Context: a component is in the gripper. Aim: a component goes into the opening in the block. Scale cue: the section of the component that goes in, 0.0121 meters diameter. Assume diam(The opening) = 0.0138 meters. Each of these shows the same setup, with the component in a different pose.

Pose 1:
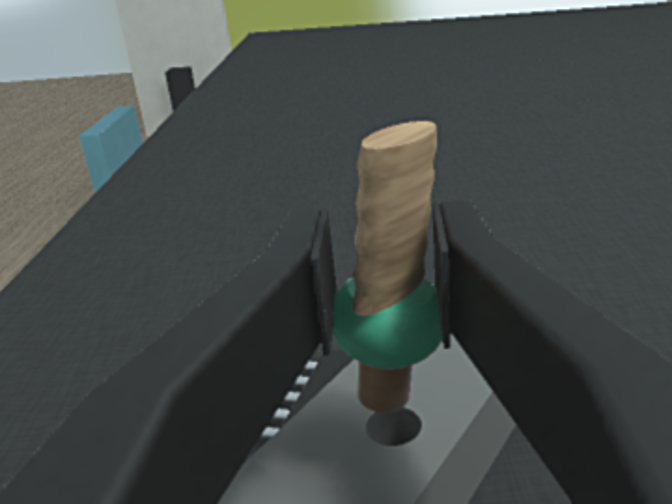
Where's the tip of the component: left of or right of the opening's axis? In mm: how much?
Left, 2 mm

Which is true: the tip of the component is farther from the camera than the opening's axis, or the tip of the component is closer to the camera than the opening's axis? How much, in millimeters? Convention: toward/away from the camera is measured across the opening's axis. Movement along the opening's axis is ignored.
Closer, 4 mm

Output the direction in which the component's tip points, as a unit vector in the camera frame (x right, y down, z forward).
[-0.06, 0.91, 0.42]

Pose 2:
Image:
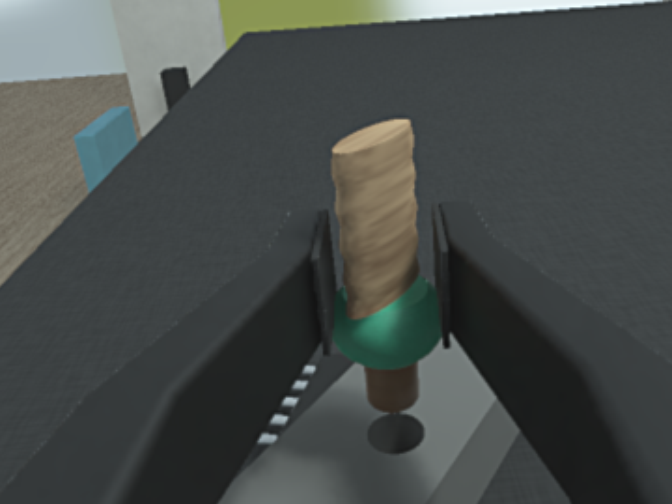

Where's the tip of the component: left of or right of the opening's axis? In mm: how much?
0 mm

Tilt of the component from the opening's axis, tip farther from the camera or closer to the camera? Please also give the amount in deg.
0.0 degrees

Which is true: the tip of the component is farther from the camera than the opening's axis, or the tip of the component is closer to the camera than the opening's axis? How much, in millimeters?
0 mm

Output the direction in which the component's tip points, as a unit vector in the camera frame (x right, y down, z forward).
[0.06, 0.91, 0.42]

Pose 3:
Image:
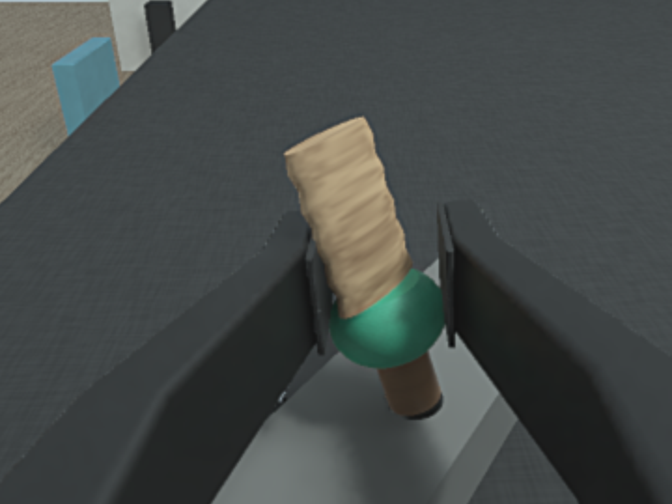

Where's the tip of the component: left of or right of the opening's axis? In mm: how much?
0 mm

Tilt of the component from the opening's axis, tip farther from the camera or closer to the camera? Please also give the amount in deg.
Closer, 9.2 degrees

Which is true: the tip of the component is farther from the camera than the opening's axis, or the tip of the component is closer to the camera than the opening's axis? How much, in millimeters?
Closer, 4 mm

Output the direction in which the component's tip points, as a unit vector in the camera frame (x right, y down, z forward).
[0.29, 0.91, 0.30]
